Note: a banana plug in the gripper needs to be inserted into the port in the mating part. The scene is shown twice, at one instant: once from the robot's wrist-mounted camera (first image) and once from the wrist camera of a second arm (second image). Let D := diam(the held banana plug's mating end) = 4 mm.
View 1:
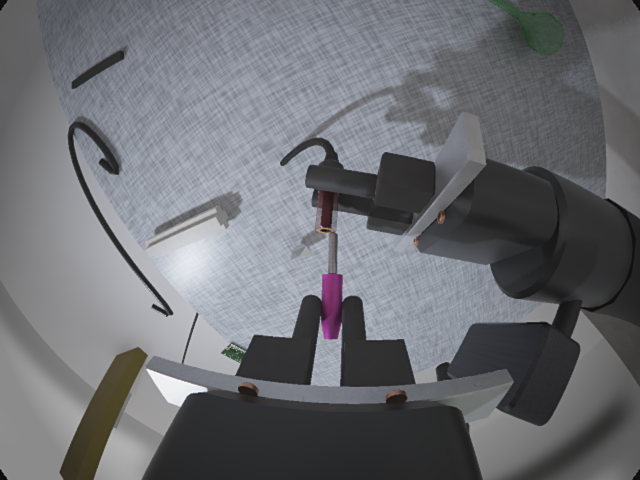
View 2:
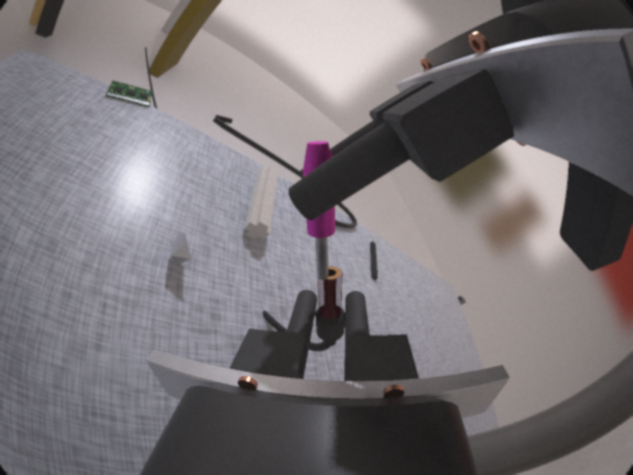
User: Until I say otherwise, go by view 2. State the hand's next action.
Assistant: Tilt the banana plug's tail end 3° away from the camera, pivoting on its tip. Move the banana plug 2.5 mm right and 3.0 mm away from the camera. Then push it straight in.
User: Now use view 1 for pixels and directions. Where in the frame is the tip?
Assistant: (333, 233)
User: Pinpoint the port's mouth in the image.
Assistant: (325, 230)
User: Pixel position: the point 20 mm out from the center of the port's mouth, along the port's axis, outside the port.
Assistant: (321, 277)
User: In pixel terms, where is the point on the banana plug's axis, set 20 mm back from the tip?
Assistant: (332, 279)
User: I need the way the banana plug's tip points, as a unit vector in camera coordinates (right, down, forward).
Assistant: [0.03, -0.96, 0.26]
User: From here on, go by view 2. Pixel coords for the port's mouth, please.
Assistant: (329, 272)
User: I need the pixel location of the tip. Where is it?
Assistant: (322, 277)
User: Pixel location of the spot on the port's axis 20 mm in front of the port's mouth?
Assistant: (329, 220)
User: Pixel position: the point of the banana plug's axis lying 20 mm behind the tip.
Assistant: (320, 225)
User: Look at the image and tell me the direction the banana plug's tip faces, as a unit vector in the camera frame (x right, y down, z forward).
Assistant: [0.04, 0.86, 0.50]
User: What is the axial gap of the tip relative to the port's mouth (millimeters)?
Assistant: 0.2
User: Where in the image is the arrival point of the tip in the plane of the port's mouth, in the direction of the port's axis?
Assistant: (322, 277)
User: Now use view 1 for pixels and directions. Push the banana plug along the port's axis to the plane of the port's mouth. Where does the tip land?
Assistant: (333, 232)
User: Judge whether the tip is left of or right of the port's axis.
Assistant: Right
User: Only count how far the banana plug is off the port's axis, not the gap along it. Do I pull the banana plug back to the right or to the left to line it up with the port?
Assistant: left
